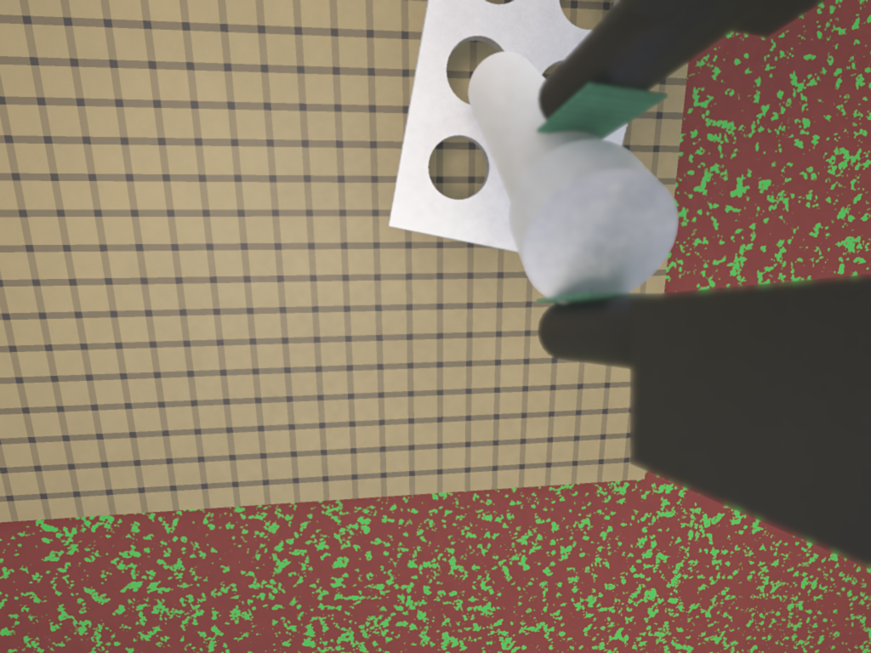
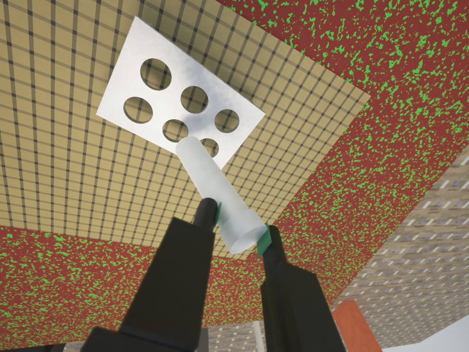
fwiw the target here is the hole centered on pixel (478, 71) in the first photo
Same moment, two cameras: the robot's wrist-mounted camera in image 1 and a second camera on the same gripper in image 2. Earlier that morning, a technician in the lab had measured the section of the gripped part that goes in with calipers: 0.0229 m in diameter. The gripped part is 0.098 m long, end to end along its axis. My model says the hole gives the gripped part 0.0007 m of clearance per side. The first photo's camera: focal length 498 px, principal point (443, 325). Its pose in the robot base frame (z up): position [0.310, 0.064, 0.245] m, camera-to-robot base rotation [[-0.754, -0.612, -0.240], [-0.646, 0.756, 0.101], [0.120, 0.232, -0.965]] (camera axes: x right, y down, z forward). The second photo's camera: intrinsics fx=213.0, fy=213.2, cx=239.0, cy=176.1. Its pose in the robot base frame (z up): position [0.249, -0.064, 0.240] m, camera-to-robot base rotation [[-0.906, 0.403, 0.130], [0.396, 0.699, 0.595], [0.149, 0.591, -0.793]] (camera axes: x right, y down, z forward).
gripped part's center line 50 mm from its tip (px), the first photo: (537, 145)
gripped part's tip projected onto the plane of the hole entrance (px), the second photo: (188, 133)
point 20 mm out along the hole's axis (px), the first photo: (489, 55)
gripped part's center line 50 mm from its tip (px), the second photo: (213, 186)
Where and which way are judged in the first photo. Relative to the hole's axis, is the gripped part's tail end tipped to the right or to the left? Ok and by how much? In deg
left, 1°
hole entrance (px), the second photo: (175, 131)
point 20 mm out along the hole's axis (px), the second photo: (173, 140)
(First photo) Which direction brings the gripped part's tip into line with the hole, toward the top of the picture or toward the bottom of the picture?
up
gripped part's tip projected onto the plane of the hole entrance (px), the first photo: (485, 106)
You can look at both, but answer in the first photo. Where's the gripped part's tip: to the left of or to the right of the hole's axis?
right
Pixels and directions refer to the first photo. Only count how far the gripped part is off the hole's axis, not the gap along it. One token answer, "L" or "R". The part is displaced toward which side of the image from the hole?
R
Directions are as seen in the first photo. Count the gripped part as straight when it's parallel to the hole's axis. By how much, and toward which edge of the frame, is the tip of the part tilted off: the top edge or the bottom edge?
26° toward the top edge
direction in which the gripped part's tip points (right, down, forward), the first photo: [-0.08, -0.64, 0.76]
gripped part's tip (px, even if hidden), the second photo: (187, 146)
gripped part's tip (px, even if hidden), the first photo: (502, 89)
